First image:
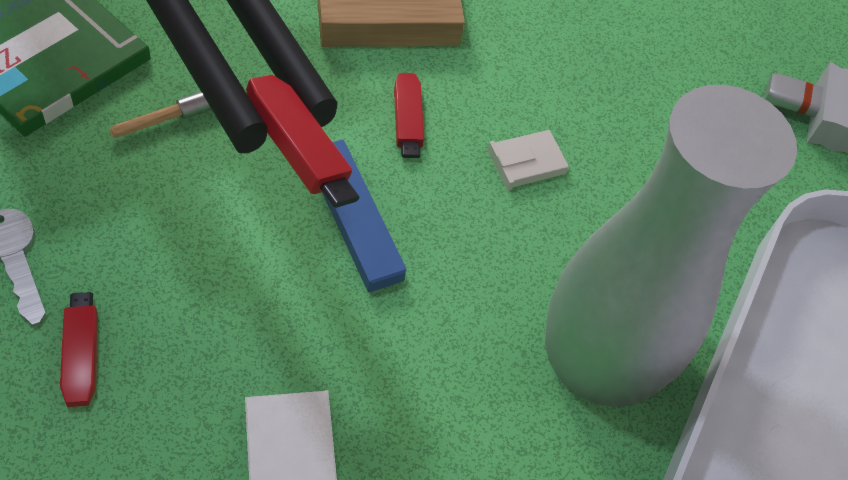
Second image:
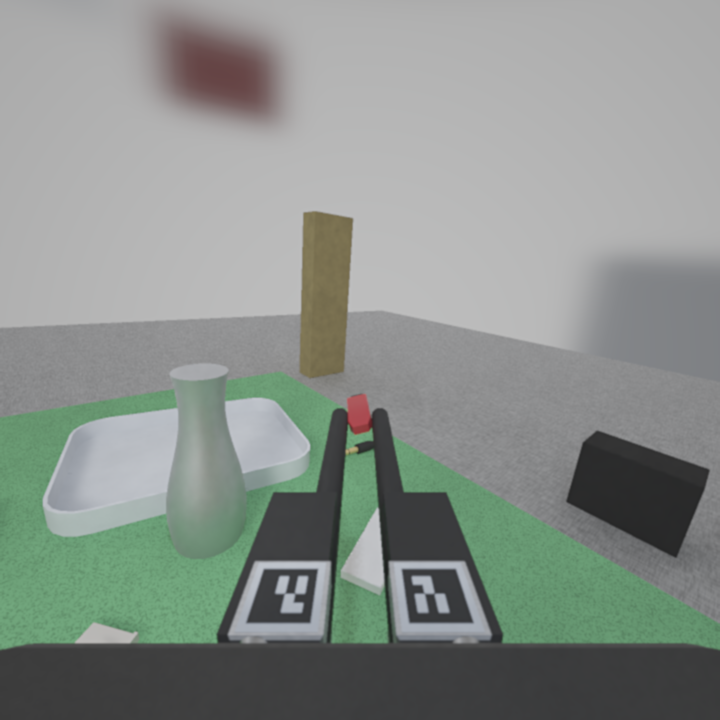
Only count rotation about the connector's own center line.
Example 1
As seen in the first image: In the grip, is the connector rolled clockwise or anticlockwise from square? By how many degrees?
14 degrees clockwise
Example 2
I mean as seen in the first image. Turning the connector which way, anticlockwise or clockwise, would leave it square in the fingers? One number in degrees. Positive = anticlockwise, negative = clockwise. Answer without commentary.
14
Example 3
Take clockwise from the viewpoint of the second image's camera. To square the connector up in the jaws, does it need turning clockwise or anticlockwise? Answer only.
clockwise
